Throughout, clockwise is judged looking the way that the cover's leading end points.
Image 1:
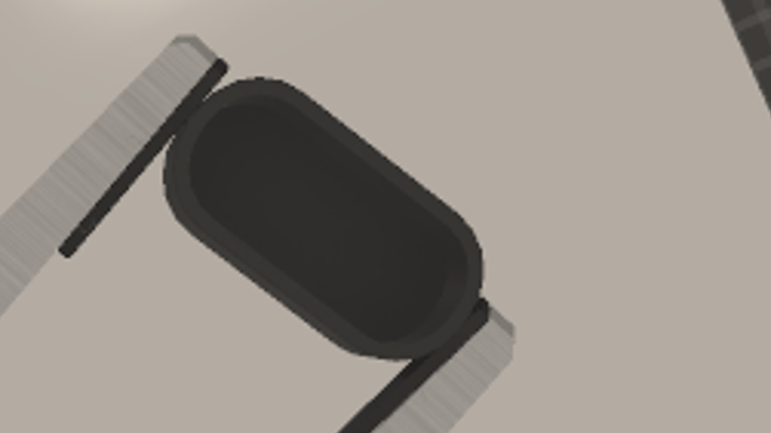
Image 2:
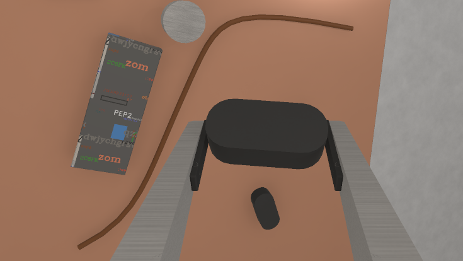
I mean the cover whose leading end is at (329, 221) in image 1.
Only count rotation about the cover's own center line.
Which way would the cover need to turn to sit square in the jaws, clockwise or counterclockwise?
Counterclockwise
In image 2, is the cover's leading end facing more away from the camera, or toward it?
Away
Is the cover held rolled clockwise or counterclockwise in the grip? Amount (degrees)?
Clockwise, 4°
